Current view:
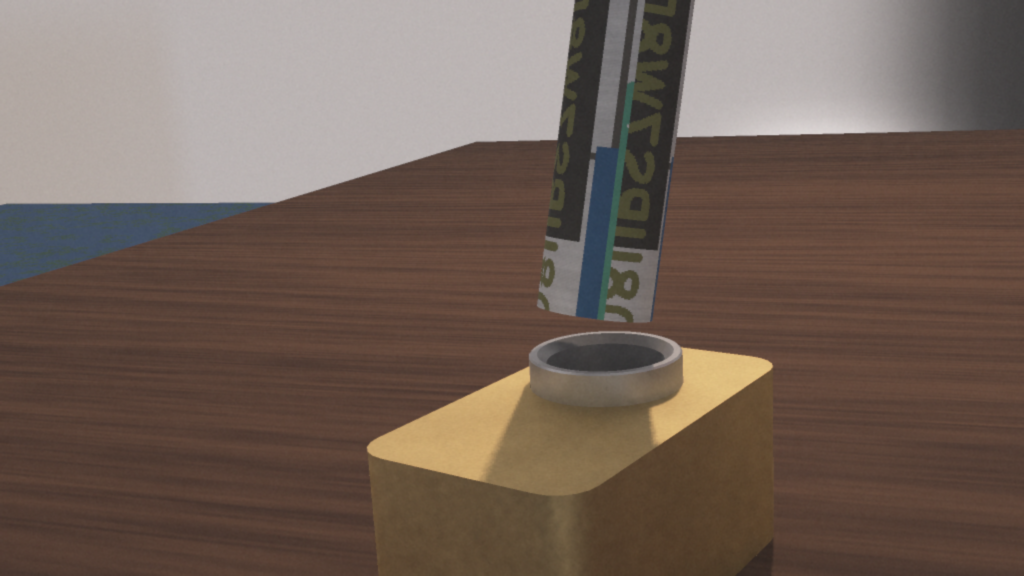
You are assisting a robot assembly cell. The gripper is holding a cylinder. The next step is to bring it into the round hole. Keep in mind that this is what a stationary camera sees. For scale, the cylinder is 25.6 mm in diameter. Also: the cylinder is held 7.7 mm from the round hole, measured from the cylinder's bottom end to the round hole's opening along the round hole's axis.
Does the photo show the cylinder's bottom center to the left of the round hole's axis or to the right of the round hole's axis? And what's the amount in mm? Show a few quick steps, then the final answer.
Bottom at [594, 312], round hole at [605, 351]
Gap along the axis ≈ 7.7 mm
Pushed straight in, it lands at [595, 345]
Its miss has a component of 9.0 px left
Scale that way ≈ 4.55 px/mm
Offset = 9.0 / 4.55 = 2.0 mm
So: left, 2.0 mm
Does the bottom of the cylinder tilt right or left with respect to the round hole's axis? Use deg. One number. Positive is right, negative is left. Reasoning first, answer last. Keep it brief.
Bottom at [594, 312]
50 mm back along its center line: [623, 85]
If it were straight, that would be at [585, 83]
The difference has a component of 38.9 px right
At about 4.69 px/mm, that's 38.9 / 4.69 = 8.3 mm
Its upper end leans asin(8.3 / 50) = 10° that way, so its bottom points left
So: -10
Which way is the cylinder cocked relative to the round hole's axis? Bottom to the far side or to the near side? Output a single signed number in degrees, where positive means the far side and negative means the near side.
-8
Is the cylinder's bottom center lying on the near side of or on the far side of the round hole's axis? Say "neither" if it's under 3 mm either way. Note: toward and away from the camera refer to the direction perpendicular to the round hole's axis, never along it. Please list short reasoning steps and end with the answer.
Bottom at [594, 312], round hole at [605, 351]
Gap along the axis ≈ 7.7 mm
Pushed straight in, it lands at [595, 345]
Its miss has a component of 5.5 px to the far side
Scale that way ≈ 1.26 px/mm
Offset = 5.5 / 1.26 = 4.4 mm
So: far side
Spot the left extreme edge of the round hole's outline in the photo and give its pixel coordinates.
[546, 353]
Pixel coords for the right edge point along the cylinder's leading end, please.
[652, 320]
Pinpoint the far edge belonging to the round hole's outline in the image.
[604, 335]
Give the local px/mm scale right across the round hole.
4.6
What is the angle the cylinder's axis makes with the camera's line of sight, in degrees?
84°
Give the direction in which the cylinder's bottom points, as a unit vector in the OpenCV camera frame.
[-0.12, 0.99, 0.09]
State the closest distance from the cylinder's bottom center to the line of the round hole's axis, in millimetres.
4.8 mm
